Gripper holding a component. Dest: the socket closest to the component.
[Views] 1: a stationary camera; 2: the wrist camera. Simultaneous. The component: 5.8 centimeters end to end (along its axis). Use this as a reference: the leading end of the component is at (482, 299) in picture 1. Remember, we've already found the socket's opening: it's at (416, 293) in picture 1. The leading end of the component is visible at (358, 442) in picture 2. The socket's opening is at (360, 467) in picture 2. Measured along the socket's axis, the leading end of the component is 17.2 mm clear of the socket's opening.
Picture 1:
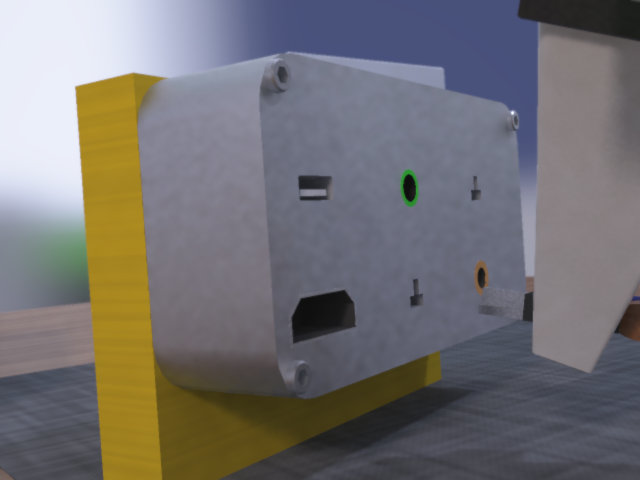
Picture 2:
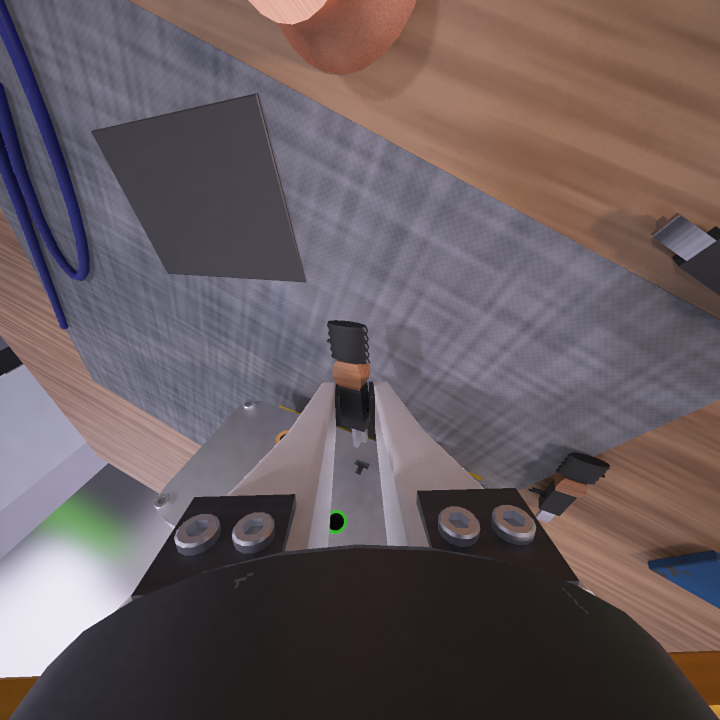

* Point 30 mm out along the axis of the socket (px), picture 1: (531, 292)
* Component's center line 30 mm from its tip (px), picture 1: (612, 316)
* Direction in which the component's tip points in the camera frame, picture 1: [-0.89, -0.09, 0.44]
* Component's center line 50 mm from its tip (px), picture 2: (348, 344)
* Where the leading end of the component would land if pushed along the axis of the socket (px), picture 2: (359, 462)
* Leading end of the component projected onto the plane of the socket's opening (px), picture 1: (419, 300)
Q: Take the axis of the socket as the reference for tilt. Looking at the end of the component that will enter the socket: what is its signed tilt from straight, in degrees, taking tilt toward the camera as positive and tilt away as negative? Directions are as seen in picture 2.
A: 10.7°
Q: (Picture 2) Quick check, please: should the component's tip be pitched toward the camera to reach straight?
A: No
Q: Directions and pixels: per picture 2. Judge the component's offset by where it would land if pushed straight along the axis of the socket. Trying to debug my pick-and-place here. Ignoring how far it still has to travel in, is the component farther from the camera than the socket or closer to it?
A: Farther
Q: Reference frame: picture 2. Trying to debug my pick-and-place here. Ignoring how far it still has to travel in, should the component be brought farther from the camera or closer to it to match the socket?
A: Closer
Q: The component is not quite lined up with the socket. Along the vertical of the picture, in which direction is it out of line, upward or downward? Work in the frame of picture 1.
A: Downward
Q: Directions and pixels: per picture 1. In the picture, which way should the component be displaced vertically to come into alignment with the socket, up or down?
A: Up
